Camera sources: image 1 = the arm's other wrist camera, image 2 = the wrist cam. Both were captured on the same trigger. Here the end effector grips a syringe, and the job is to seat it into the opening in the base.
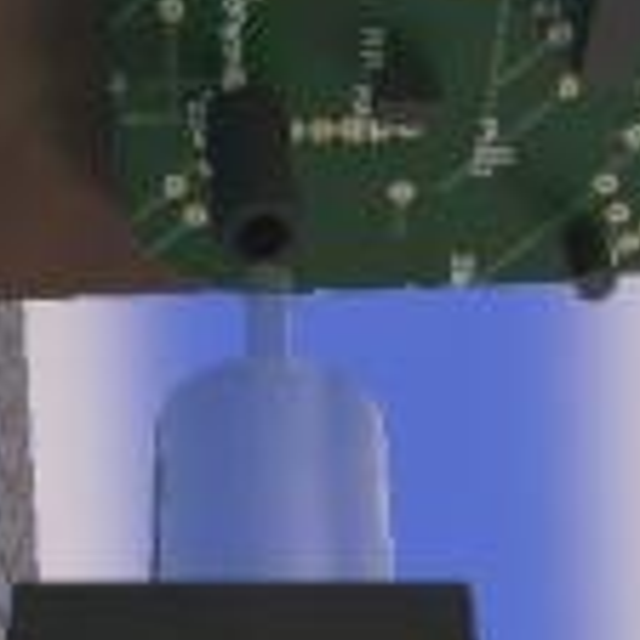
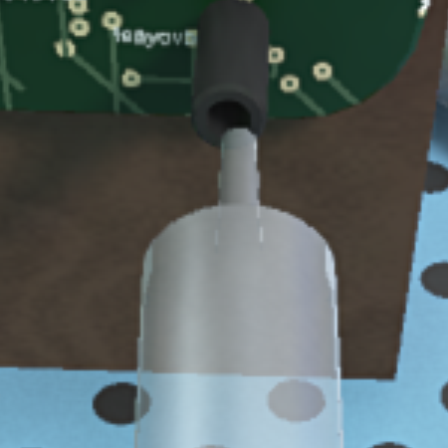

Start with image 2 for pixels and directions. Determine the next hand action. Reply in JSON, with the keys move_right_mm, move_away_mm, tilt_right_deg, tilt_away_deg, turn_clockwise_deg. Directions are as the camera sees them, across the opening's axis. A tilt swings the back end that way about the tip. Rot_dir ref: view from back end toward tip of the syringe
{"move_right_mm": -1.0, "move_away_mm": 0.2, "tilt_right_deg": -2, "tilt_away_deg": -5, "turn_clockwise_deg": 0}

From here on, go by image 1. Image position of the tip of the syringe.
[267, 278]

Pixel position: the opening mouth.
[261, 237]

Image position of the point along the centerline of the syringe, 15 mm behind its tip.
[269, 435]

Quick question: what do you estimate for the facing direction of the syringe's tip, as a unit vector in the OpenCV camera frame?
[0.00, -0.85, 0.53]

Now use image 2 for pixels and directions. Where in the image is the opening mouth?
[228, 119]

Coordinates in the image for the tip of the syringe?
[238, 141]

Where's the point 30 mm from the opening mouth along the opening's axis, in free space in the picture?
[214, 373]

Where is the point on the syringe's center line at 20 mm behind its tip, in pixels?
[238, 322]

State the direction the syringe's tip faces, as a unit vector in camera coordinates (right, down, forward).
[0.00, -0.85, 0.53]

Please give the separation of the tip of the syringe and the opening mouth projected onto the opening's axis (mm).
3.1 mm

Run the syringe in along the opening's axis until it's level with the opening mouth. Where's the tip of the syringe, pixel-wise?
[240, 118]

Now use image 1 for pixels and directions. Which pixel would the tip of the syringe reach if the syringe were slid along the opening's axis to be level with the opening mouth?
[263, 249]
